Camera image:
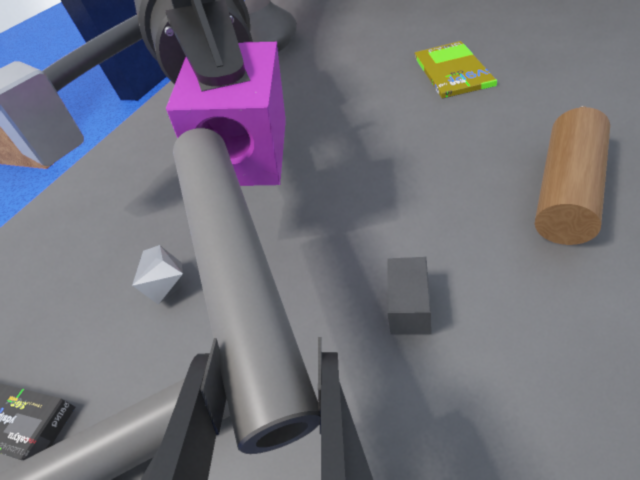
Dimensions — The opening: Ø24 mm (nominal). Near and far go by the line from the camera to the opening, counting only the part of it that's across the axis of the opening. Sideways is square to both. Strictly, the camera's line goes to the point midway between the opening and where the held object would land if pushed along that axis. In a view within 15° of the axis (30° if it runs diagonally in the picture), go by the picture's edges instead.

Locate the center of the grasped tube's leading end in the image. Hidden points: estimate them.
[200, 150]
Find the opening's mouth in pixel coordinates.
[224, 141]
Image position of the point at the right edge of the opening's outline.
[249, 149]
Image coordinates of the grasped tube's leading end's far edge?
[196, 171]
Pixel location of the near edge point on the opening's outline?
[229, 121]
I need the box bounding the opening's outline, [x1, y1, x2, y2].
[197, 120, 250, 161]
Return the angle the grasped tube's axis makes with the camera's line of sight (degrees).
35°
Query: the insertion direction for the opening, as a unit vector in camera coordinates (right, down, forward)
[0.00, -0.79, 0.61]
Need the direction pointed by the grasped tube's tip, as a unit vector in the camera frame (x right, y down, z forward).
[-0.35, -0.71, 0.61]
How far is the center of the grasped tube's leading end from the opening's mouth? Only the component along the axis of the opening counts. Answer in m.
0.0043 m
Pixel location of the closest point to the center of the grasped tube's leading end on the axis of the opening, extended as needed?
[222, 147]
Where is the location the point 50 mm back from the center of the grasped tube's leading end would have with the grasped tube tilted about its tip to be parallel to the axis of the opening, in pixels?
[176, 235]
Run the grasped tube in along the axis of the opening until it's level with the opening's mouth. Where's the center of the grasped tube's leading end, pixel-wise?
[201, 144]
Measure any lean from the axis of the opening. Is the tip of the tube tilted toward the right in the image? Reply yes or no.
no
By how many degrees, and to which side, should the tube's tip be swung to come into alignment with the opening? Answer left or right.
18 degrees, right
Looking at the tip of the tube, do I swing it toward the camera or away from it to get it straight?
Toward
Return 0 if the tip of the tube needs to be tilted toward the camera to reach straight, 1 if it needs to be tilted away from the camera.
0
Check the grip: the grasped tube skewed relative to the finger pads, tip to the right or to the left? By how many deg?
Left, 20°
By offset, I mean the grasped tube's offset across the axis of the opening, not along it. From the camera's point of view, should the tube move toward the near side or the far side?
Toward the near side.
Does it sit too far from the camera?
Yes.
